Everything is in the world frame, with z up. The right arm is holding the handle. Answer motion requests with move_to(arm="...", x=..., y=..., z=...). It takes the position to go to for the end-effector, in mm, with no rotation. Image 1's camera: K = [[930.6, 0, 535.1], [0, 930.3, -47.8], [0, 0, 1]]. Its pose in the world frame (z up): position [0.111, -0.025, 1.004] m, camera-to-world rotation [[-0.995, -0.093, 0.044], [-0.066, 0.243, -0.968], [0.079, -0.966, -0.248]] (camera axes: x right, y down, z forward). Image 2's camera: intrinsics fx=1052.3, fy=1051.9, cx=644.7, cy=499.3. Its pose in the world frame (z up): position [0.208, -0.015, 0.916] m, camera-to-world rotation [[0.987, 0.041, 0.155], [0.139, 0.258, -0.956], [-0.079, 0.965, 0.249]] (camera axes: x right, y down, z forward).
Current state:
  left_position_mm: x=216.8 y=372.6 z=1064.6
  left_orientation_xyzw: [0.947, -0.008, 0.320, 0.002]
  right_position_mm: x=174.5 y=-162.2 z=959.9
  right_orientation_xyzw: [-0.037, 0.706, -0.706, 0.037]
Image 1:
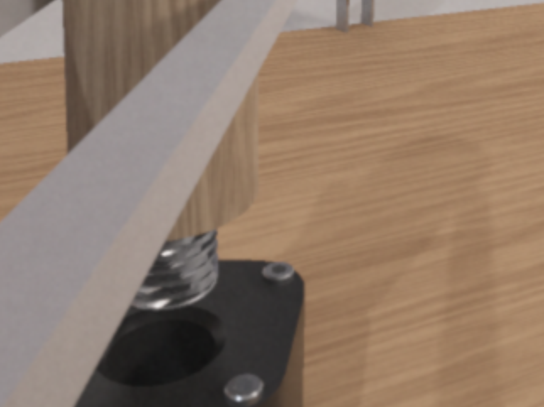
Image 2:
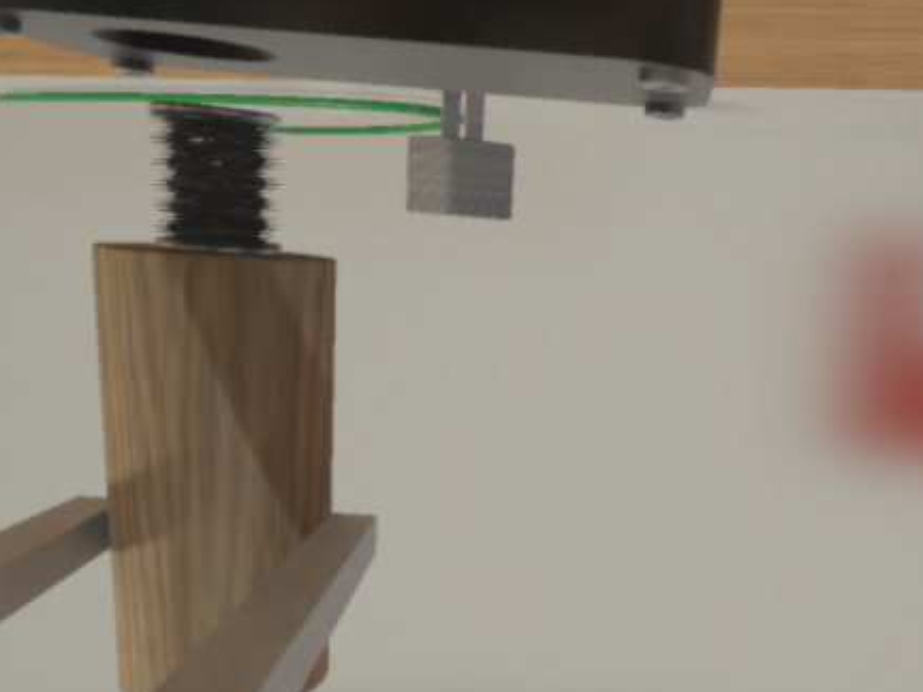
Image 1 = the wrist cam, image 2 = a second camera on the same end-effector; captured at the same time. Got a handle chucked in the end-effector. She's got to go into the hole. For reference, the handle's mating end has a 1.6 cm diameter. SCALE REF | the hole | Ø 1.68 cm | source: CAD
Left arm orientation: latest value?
[0.947, -0.008, 0.320, 0.002]
